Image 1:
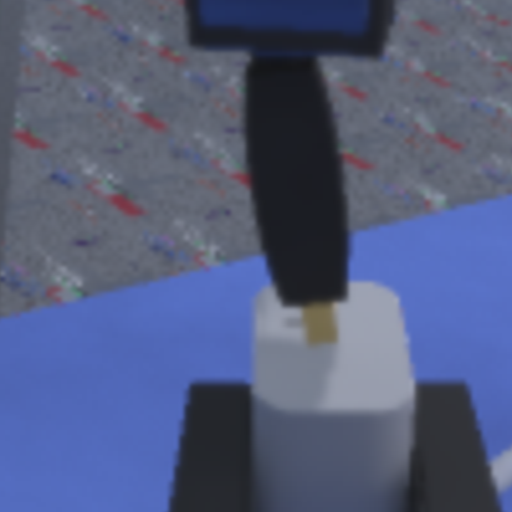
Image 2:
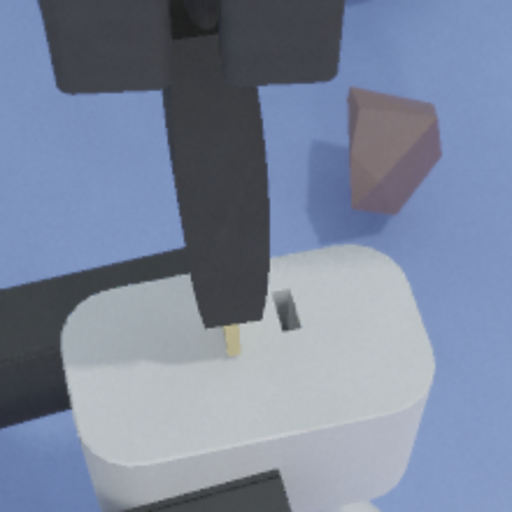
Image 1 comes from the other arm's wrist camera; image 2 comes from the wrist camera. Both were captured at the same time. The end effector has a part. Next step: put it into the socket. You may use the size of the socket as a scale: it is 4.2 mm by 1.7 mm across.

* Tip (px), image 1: [322, 341]
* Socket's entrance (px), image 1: [302, 322]
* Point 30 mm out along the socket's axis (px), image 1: [306, 69]
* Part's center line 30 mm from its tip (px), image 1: [283, 86]
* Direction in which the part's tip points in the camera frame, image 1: [0.16, 0.82, 0.54]
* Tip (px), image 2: [231, 340]
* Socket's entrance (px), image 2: [286, 309]
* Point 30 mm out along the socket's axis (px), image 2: [301, 48]
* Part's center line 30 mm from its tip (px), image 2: [204, 34]
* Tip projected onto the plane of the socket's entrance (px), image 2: [231, 342]
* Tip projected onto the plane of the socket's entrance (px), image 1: [322, 344]
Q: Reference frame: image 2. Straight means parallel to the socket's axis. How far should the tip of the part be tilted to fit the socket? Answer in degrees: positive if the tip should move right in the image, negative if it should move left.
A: -3°
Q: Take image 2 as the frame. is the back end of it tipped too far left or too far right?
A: left
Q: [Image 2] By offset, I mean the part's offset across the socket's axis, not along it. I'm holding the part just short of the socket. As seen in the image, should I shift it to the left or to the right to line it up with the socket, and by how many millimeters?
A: To the right, 4.7 mm
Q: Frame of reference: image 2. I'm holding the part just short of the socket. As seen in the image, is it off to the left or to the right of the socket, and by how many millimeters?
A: To the left, 4.7 mm
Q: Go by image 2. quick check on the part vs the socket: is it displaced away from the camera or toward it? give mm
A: toward the camera, 3.4 mm
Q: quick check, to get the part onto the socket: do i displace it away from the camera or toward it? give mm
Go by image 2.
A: away from the camera, 3.4 mm
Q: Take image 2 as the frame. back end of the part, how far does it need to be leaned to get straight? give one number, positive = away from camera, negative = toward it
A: -9°
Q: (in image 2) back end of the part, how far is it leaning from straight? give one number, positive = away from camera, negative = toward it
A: +9°
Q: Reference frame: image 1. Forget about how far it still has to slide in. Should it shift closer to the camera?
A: No
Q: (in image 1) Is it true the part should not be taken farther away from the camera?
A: No
